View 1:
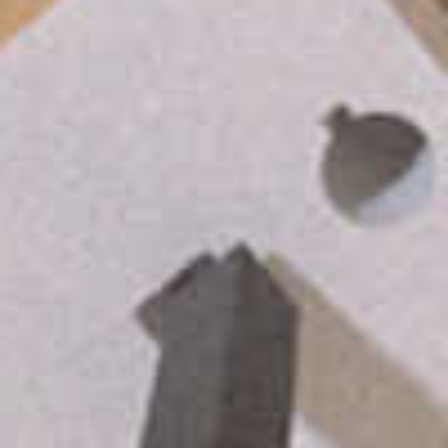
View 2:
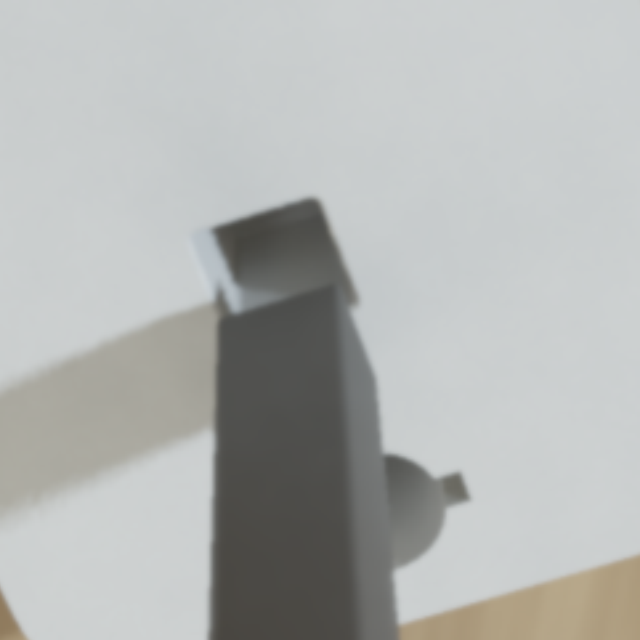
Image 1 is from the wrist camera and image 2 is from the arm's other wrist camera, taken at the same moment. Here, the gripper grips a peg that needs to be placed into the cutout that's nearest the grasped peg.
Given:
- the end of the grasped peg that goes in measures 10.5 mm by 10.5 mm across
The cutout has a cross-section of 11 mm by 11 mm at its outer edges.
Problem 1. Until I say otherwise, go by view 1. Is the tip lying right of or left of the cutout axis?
Right
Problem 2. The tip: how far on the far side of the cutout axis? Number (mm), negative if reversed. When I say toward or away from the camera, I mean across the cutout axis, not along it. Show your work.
View 1: tip at [235, 305], cutout at [200, 320]
View 2: tip at [297, 349], cutout at [274, 272]
Let g be the gap along the axis, d the offset away from view 1's camera, and s the offset to the right in view 1
s ≈ 3.5 mm
In view 1 it looks -2.0 mm out along the axis: 0.51 g + 0.86 d - 0.01 s = -2.0
In view 2 it looks 6.3 mm out along the axis: 0.5 g - 0.46 d + 0.73 s = 6.3
Solving: g = 3.5 mm, d = -4.4 mm
=> -4.4
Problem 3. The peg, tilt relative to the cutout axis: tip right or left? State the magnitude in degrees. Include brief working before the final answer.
Tip at [235, 305]
20 mm back along its center line: [219, 423]
If it were straight, that would be at [213, 426]
The difference has a component of 4.9 px right
At about 10.29 px/mm, that's 4.9 / 10.29 = 0.5 mm
Its tail end leans asin(0.5 / 20) = 1° that way, so its tip points left
=> 1° left
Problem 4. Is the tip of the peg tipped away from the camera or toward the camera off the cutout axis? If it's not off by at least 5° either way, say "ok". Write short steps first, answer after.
Tip at [235, 305]
20 mm back along its center line: [219, 423]
If it were straight, that would be at [213, 426]
The difference has a component of 3.6 px toward the camera
At about 10.5 px/mm, that's 3.6 / 10.5 = 0.3 mm
Its tail end leans asin(0.3 / 20) = 1° that way, so its tip points away from the camera
=> ok
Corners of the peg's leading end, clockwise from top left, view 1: [167, 300], [242, 236], [302, 310], [228, 374]
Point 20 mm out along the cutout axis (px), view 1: [174, 440]
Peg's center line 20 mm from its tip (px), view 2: [302, 502]
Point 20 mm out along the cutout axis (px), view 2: [275, 408]
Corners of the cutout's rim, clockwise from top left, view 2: [187, 236], [316, 196], [358, 306], [233, 344]
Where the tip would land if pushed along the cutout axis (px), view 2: [297, 326]
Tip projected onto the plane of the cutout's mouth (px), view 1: [238, 287]
